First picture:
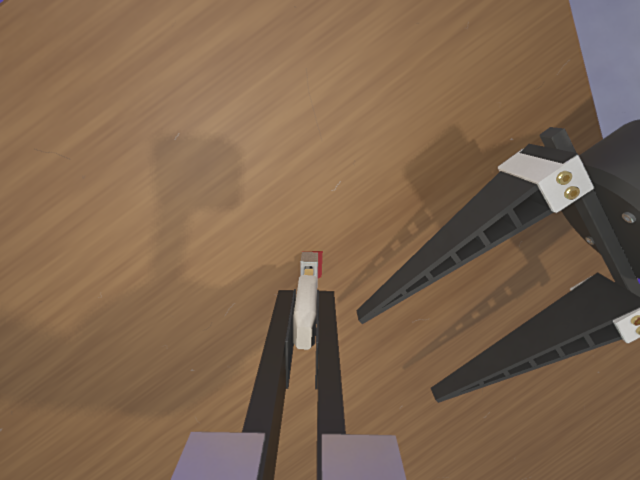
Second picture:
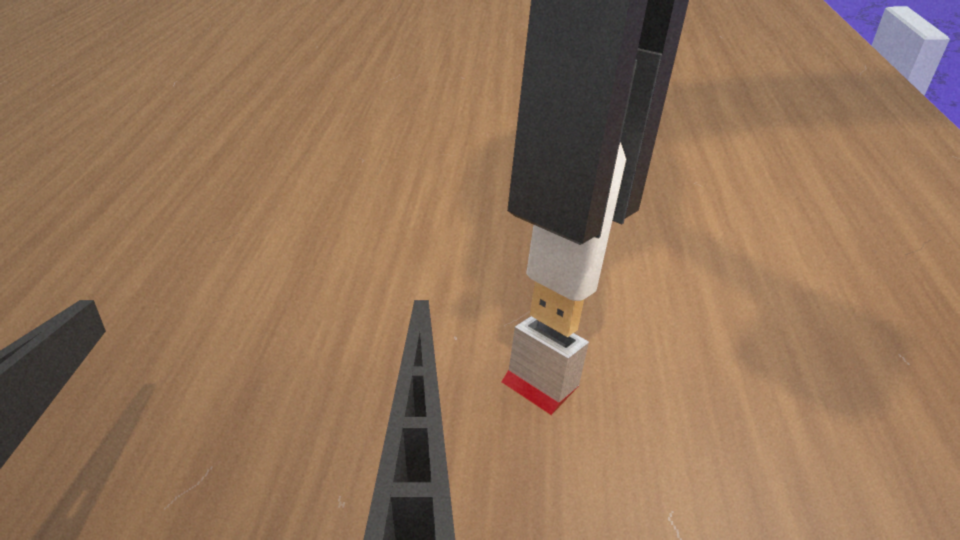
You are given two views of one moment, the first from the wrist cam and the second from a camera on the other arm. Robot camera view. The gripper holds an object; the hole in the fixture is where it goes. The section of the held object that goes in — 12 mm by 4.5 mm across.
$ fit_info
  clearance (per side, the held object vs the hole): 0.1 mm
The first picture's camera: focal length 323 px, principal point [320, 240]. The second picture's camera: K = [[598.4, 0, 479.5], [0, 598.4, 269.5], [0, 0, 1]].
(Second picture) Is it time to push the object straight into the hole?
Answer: Yes. It's lined up and straight, so slide it straight in.
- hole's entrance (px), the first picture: [308, 276]
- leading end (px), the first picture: [308, 279]
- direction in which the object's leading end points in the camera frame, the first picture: [0.00, -0.32, 0.95]
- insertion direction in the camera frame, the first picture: [0.00, -0.32, 0.95]
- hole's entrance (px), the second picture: [551, 333]
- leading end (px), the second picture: [553, 323]
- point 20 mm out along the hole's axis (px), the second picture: [564, 265]
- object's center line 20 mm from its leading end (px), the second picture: [566, 254]
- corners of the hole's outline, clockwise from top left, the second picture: [527, 325], [538, 318], [576, 340], [566, 348]
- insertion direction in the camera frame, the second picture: [-0.08, 0.85, 0.52]
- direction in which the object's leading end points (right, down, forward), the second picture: [-0.09, 0.85, 0.52]
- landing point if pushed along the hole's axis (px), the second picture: [551, 333]
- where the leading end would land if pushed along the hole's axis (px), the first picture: [309, 276]
